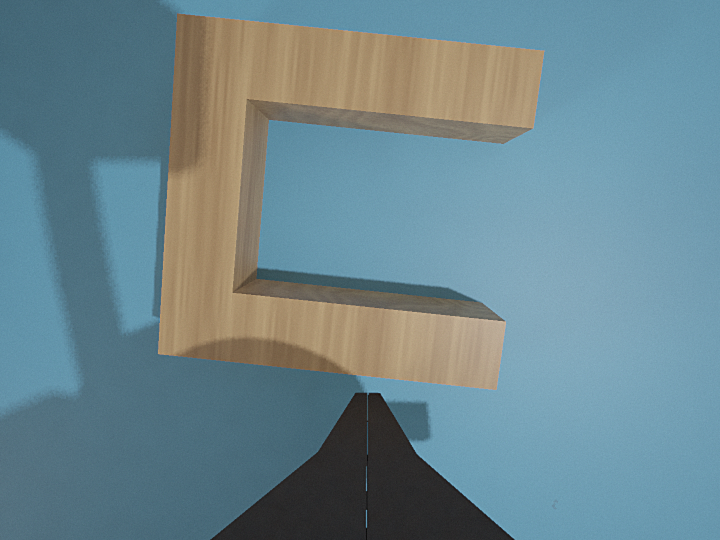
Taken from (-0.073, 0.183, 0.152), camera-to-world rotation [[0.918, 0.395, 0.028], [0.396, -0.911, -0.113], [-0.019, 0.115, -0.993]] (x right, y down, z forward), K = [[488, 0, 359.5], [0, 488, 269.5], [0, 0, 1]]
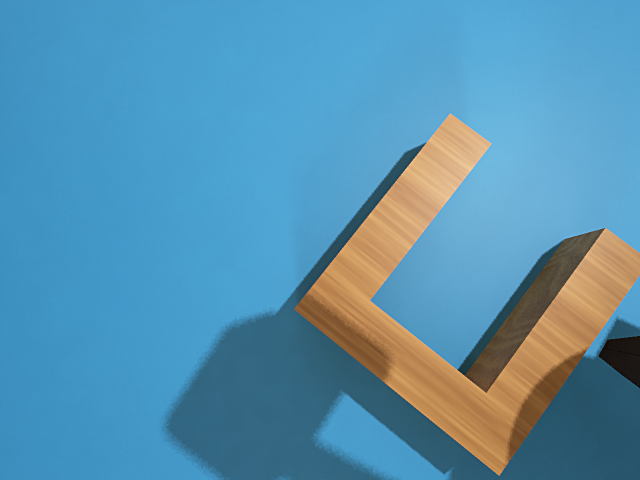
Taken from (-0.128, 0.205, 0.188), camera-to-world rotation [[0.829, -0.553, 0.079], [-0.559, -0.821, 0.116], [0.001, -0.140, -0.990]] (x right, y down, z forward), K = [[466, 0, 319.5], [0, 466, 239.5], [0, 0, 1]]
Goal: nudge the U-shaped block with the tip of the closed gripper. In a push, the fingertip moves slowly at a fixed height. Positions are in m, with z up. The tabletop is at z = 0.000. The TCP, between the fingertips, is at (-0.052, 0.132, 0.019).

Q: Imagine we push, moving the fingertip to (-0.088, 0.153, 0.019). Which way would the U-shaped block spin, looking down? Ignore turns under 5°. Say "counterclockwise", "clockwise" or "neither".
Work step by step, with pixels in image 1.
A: The push goes from (367, 409) to (276, 295).
In image 1, it goes mostly up.
The center of mass is at (318, 206).
The push's line passes left of the center of mass.
Pushing up, left of the center of mass, turns it clockwise.
Answer: clockwise

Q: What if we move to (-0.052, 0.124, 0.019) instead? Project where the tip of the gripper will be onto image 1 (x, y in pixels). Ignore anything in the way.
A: (355, 436)

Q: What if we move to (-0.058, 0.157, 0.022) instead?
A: (382, 324)

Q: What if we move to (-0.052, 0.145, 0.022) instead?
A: (385, 372)

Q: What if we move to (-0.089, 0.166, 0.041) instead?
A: (276, 255)
